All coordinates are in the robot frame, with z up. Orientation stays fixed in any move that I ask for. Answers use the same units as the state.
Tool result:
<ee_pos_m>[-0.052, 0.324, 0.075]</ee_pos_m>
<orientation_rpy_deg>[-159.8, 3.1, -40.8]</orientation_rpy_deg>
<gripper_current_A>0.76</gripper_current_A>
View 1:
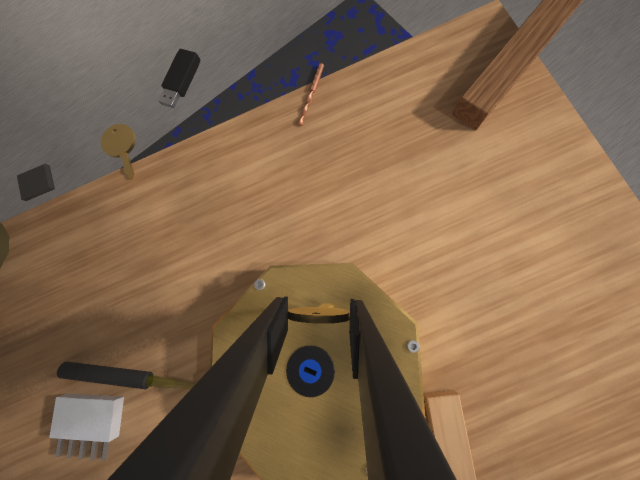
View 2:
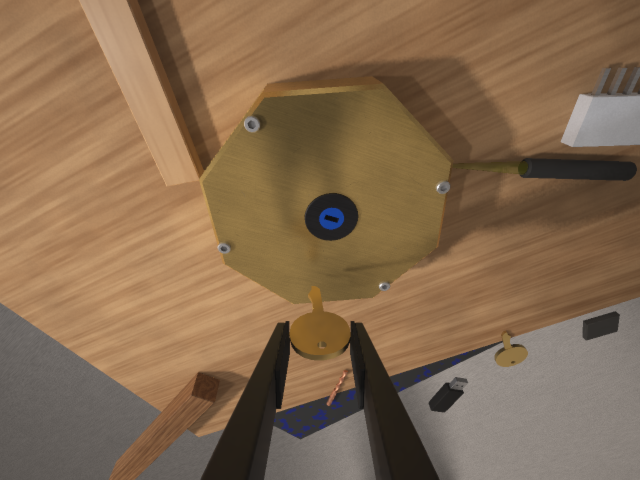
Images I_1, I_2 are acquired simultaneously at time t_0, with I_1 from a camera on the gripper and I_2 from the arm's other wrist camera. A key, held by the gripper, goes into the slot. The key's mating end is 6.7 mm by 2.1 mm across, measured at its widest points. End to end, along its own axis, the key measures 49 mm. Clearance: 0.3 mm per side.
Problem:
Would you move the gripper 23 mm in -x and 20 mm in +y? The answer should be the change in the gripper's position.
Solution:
[-0.023, 0.020, 0.000]
